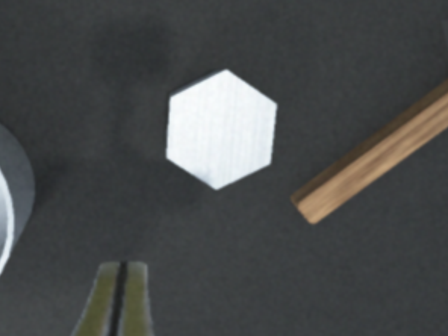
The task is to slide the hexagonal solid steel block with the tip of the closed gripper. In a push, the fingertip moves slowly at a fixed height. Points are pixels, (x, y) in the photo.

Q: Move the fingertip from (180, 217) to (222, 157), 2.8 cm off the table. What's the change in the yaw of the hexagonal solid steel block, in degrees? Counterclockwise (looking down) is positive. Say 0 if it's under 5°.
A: 17
